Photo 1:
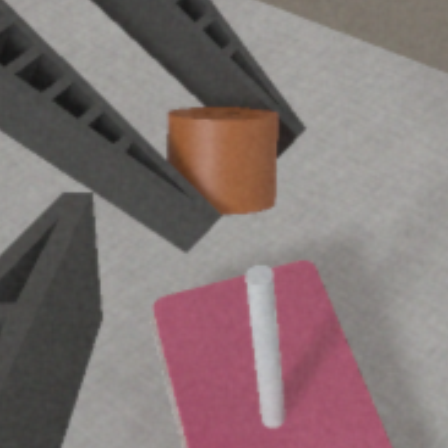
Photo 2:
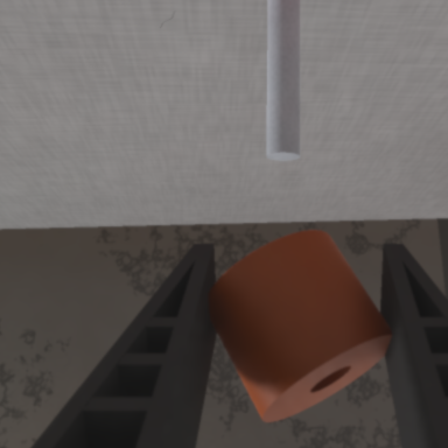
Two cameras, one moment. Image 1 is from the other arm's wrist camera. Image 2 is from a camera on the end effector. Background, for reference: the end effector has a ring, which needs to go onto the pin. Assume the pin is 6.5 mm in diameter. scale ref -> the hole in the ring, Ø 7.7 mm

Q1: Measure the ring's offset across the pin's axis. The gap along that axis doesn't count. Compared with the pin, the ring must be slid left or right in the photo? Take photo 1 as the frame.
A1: Right
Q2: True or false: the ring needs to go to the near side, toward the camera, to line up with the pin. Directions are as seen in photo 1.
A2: True
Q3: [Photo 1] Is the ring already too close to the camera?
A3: No
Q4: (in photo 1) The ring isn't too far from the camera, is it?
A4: Yes, it is.
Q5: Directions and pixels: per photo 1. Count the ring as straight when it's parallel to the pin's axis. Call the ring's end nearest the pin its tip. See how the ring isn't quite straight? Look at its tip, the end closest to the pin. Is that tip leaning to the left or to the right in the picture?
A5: Left
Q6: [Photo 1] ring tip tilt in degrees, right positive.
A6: -7
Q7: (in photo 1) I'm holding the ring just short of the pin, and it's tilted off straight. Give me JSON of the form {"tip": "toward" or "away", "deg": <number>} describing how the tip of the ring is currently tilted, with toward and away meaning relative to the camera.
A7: {"tip": "toward", "deg": 33}
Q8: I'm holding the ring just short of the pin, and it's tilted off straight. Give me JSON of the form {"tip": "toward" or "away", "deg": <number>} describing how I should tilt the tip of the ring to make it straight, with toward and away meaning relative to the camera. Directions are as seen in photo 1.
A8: {"tip": "away", "deg": 33}
